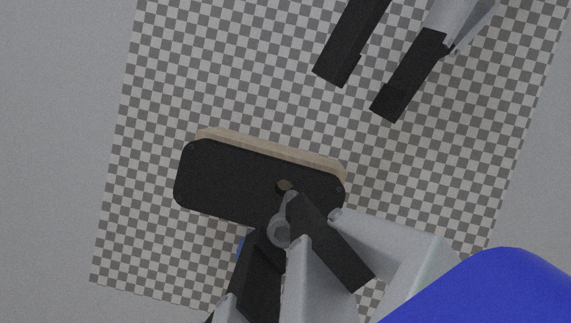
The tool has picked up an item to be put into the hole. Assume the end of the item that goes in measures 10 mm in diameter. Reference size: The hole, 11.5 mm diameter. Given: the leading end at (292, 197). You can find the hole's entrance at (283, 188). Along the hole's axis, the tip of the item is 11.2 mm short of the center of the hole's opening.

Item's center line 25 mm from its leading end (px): (288, 211)
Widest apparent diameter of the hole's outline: 18 px
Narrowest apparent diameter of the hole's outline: 17 px
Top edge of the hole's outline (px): (283, 179)
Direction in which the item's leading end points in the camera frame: [0.10, -0.22, 0.97]
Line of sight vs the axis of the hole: 13 degrees
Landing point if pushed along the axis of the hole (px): (292, 192)
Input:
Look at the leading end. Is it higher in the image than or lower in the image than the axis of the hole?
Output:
Lower
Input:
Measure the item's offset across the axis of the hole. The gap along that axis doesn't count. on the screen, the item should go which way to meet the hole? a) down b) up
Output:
b
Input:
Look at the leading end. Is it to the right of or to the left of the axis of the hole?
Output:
Right
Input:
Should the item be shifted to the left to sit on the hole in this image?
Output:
Yes
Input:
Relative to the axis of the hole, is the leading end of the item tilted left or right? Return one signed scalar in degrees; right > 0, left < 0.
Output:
+3
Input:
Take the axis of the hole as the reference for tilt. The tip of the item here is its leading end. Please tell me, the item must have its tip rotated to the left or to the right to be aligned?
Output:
To the left.
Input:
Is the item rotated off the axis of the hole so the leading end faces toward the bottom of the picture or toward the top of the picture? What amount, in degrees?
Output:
Up, 5 degrees
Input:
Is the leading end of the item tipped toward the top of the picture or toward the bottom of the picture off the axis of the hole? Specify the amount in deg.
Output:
Up, 5 degrees
